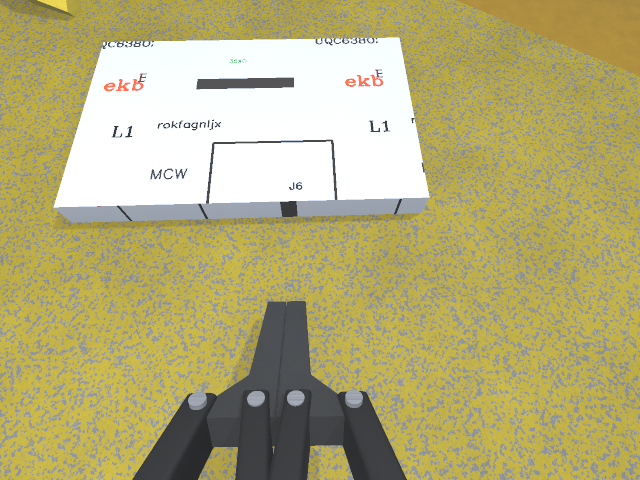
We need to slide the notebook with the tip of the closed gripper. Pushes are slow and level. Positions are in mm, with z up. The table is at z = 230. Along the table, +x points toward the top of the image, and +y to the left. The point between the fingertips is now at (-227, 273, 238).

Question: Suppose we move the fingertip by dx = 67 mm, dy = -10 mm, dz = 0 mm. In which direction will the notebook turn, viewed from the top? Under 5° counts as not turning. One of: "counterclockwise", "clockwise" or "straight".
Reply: counterclockwise

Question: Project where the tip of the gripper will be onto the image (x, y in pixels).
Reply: (315, 165)

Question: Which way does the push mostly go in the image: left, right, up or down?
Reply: up

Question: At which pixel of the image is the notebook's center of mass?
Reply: (251, 121)

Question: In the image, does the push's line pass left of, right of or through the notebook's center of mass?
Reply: Right of it

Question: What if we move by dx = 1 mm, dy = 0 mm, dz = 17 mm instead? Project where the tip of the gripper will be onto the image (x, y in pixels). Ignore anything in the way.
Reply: (284, 298)
